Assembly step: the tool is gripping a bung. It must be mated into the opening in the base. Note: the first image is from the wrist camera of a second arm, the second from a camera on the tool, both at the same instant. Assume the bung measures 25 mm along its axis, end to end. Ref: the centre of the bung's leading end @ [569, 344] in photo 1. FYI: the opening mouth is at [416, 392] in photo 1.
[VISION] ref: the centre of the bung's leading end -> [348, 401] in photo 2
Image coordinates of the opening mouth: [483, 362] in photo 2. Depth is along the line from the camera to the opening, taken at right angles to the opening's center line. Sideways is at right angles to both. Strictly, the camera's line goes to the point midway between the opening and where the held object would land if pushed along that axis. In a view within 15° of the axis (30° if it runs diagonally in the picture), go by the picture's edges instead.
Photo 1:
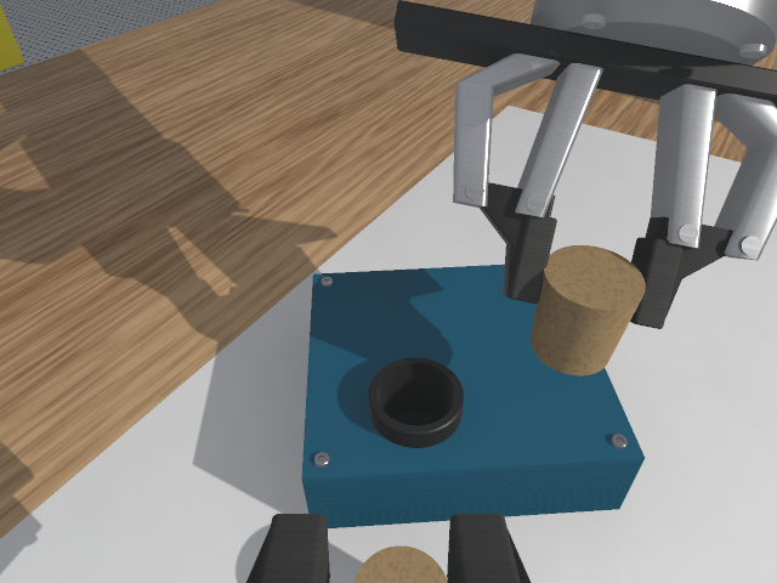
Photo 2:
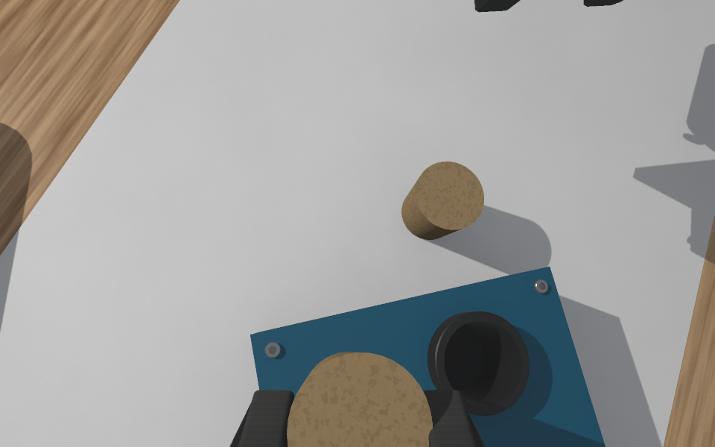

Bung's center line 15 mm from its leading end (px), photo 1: [583, 305]
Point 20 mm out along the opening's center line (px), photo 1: [417, 347]
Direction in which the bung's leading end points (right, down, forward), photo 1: [-0.03, 0.74, 0.67]
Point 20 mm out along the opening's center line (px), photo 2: [518, 370]
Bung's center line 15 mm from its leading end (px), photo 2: [355, 415]
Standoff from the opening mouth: 2.1 cm
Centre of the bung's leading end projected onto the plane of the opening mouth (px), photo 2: [339, 387]
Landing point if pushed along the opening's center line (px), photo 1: [556, 392]
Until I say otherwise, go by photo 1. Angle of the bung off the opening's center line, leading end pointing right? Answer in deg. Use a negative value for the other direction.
-2
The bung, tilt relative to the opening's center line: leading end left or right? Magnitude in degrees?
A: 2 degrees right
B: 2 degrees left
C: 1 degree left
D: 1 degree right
B
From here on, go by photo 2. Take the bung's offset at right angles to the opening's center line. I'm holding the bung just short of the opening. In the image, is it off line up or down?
down
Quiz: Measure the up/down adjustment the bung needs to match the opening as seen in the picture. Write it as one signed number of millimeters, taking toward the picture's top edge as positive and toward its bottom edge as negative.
+22 mm
